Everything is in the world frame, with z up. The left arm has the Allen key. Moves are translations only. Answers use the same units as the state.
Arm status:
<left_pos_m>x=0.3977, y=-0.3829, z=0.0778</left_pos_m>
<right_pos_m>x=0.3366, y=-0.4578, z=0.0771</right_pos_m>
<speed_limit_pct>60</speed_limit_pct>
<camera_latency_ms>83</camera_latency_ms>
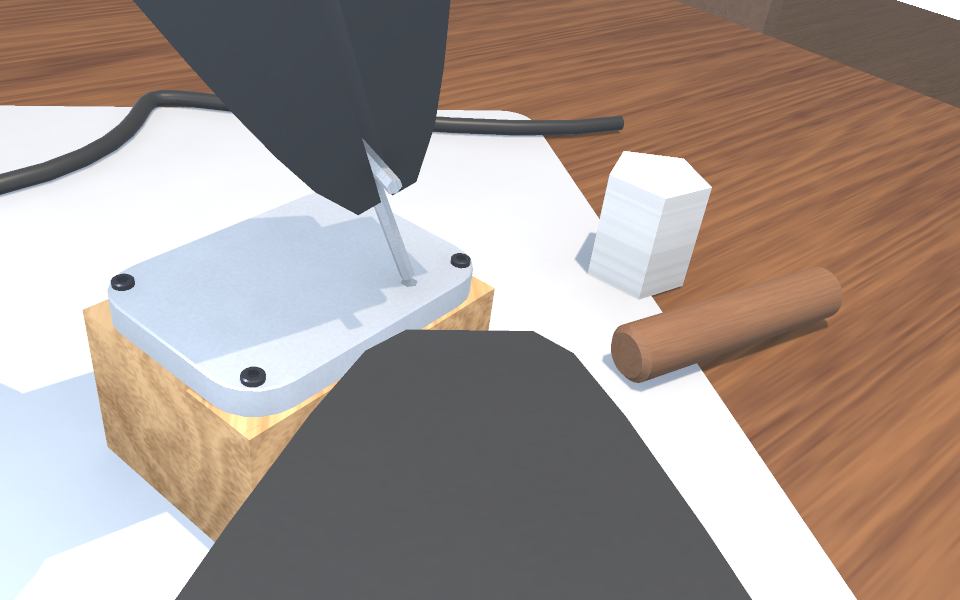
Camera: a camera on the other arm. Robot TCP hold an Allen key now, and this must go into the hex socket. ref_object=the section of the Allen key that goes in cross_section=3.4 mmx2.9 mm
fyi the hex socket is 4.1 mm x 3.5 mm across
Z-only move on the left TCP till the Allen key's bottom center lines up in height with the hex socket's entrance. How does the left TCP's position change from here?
x=0.0000, y=0.0000, z=-0.0019

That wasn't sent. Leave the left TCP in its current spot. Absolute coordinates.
x=0.3977, y=-0.3829, z=0.0778
